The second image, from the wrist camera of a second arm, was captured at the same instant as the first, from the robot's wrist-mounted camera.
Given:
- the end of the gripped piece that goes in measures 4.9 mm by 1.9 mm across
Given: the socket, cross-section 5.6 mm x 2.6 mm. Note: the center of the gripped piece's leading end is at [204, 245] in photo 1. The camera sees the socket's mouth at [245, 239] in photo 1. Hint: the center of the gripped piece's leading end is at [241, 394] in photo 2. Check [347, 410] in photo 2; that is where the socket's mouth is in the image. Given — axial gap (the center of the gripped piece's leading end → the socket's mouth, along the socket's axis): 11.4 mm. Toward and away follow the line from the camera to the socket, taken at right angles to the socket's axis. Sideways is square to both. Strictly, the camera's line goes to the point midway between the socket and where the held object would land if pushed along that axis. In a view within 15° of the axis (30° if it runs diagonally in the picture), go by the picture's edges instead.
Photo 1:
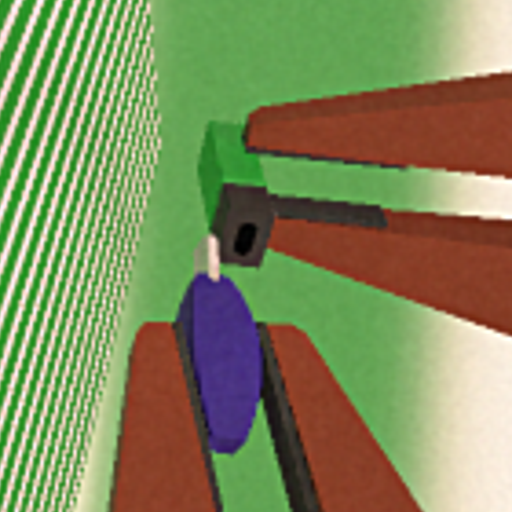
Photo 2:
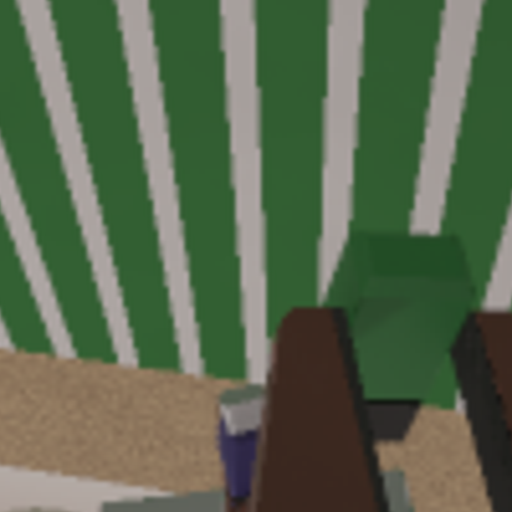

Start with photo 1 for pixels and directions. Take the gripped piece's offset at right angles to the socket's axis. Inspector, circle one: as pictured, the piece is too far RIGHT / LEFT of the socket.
Left
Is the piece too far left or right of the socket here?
left
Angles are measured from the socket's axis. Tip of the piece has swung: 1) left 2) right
2
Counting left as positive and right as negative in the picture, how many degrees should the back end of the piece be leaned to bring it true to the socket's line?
-5°
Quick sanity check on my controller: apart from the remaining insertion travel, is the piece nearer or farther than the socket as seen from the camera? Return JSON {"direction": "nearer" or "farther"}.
{"direction": "nearer"}
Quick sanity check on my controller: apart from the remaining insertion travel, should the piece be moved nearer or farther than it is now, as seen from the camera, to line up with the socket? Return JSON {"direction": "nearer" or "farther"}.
{"direction": "farther"}
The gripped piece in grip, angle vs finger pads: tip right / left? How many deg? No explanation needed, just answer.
right, 6 deg
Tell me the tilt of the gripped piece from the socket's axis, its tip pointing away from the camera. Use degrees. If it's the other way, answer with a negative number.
-18
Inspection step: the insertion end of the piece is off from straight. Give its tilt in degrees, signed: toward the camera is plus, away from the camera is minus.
18°
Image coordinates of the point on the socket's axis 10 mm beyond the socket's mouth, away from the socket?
[256, 286]
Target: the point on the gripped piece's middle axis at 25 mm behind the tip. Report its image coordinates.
[221, 434]
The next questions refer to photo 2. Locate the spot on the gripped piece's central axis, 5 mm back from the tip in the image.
[249, 419]
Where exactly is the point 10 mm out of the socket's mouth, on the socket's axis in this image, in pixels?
[324, 463]
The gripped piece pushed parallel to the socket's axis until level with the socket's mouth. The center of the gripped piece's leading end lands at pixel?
[262, 332]
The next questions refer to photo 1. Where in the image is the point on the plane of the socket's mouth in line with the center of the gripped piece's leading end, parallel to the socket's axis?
[194, 193]
